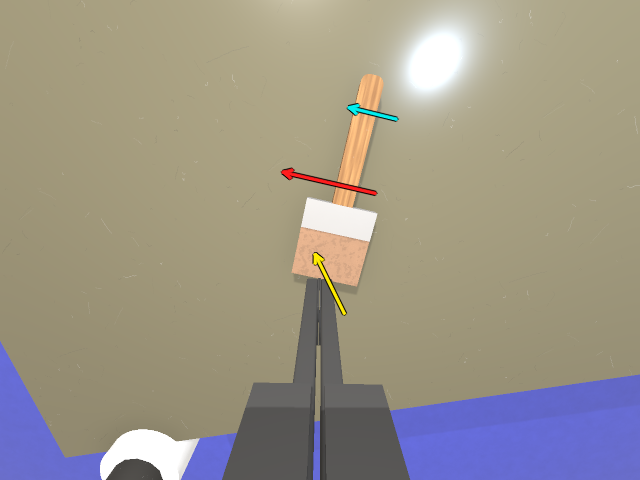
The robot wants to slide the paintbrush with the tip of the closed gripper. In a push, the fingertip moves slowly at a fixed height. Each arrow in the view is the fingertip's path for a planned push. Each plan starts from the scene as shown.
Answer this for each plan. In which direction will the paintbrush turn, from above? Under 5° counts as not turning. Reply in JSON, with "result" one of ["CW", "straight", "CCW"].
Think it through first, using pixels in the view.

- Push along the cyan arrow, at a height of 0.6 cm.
Center of mass: (340, 211)
Path: (396, 119) to (349, 107)
Looking along the push, its line passes 8.5 cm right of the center of mass.
Pushing on the right turns it counterclockwise.
Answer: {"result": "CCW"}

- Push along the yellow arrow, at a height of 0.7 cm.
Center of mass: (340, 211)
Path: (344, 313) to (315, 254)
Looking along the push, its line passes 3.8 cm left of the center of mass.
Pushing on the left turns it clockwise.
Answer: {"result": "CW"}
